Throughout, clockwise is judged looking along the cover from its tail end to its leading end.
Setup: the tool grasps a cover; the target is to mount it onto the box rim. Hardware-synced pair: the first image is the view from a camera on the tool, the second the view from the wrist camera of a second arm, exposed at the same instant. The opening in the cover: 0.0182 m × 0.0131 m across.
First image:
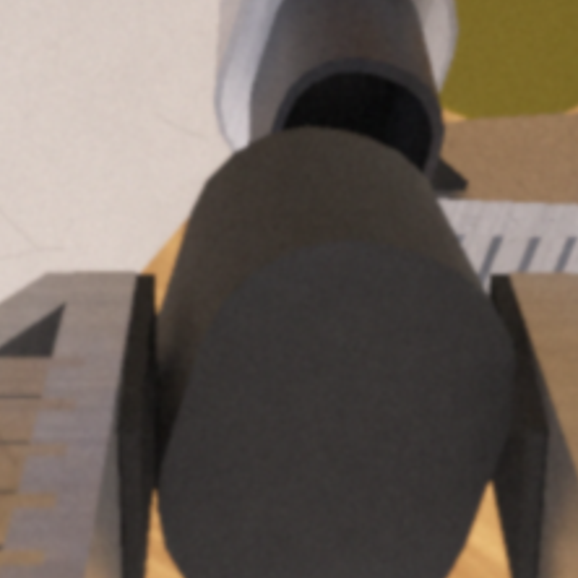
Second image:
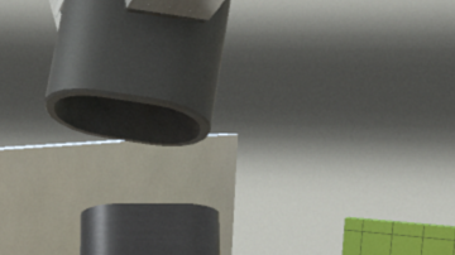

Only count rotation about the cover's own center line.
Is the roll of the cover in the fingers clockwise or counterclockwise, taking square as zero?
Clockwise

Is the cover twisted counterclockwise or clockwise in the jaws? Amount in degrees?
17° clockwise
